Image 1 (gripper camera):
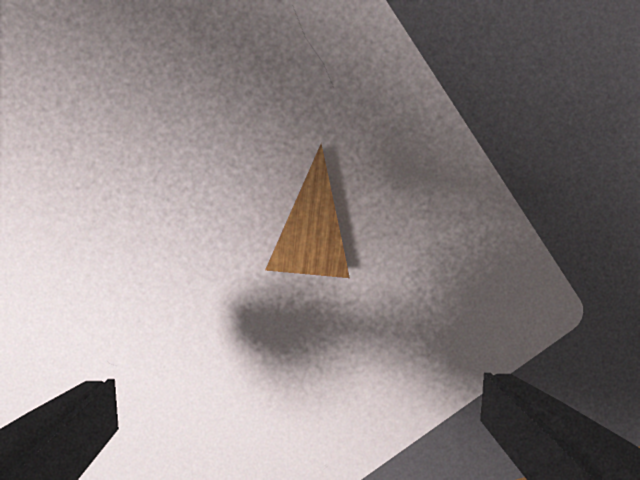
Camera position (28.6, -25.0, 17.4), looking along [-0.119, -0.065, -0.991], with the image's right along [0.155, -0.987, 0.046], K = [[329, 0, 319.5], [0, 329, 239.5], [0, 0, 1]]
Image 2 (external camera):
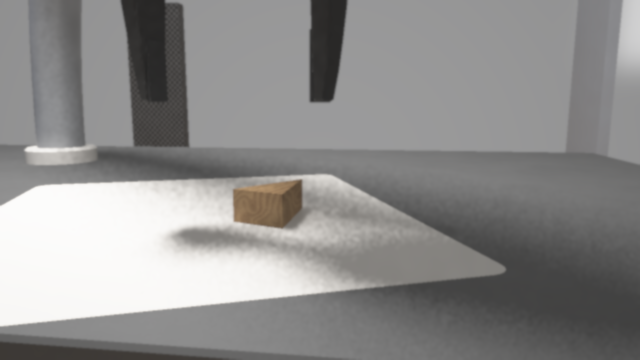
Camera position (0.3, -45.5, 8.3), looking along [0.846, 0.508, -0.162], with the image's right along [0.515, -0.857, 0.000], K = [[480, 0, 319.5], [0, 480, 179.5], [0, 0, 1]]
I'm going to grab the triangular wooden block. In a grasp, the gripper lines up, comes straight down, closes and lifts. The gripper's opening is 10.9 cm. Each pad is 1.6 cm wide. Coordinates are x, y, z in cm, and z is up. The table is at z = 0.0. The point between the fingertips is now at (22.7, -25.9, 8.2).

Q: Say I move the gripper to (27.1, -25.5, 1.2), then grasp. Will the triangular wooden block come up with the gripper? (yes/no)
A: yes

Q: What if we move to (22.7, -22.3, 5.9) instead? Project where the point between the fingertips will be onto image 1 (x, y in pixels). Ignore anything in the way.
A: (207, 350)

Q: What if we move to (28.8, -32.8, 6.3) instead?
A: (526, 227)
